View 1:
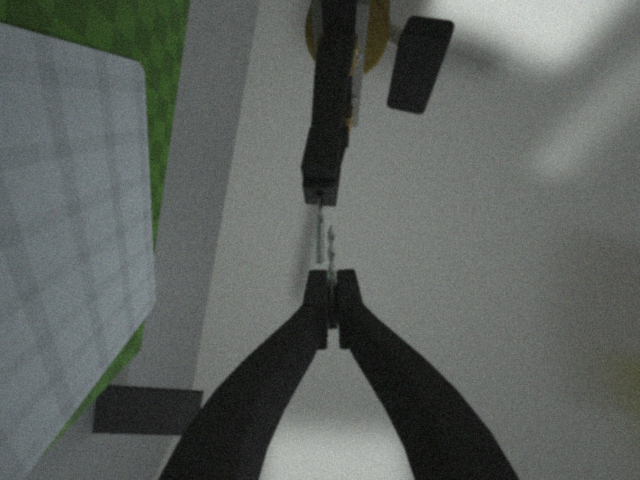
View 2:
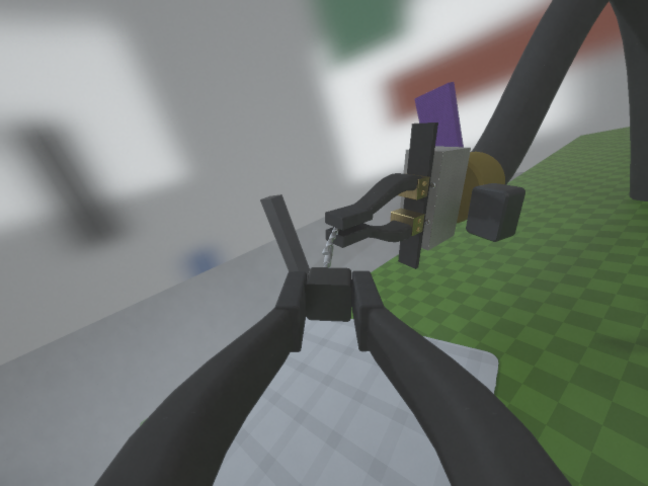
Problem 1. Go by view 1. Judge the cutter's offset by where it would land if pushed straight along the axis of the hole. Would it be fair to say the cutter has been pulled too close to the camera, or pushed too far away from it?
pushed
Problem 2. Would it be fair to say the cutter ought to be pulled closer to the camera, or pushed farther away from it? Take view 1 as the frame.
pulled
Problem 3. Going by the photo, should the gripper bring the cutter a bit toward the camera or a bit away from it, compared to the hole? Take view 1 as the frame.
A bit toward the camera, 7.4 mm.
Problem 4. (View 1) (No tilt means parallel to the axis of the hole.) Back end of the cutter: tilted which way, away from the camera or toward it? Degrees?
Toward the camera, 6°
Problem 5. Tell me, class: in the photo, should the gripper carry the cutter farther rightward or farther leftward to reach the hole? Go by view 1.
It should carry it farther leftward.
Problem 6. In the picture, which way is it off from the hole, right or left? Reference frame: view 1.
right
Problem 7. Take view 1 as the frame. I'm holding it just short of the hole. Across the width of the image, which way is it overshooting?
To the right.
